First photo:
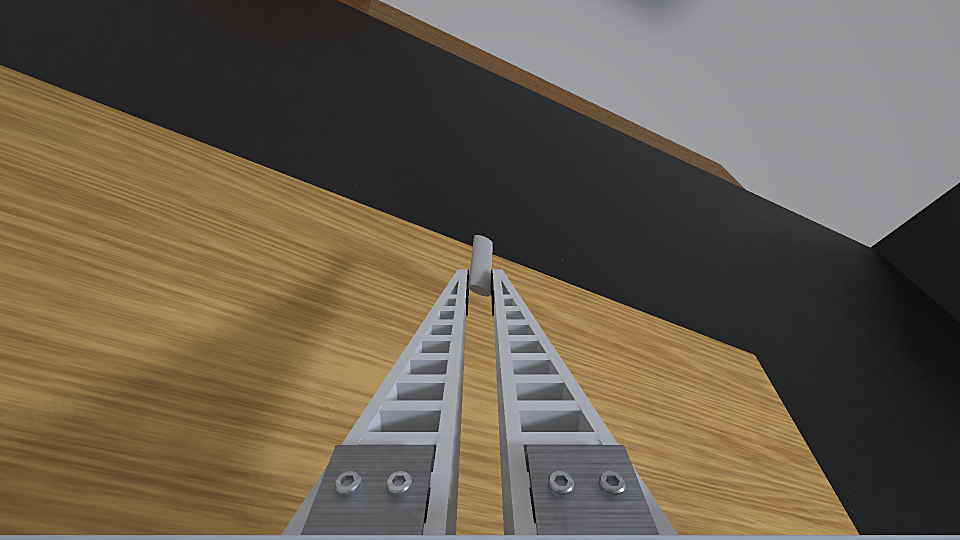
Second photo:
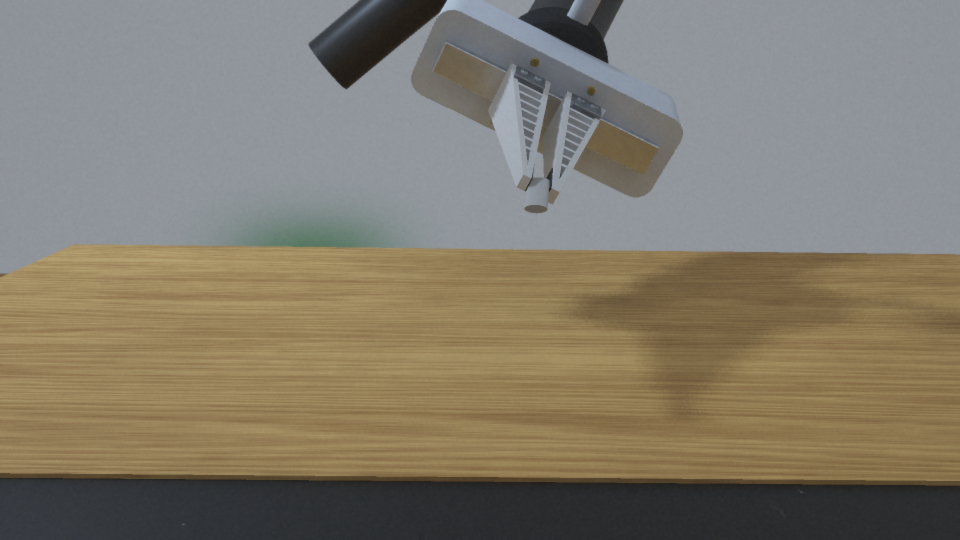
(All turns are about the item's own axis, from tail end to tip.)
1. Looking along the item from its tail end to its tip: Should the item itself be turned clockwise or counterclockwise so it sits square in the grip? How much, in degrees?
26° counterclockwise

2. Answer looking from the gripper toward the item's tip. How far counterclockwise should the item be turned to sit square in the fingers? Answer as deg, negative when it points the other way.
26

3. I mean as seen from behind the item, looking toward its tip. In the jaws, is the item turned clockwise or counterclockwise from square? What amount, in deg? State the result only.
26° clockwise

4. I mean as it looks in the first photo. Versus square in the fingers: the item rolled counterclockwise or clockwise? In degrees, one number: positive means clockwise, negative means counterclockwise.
26
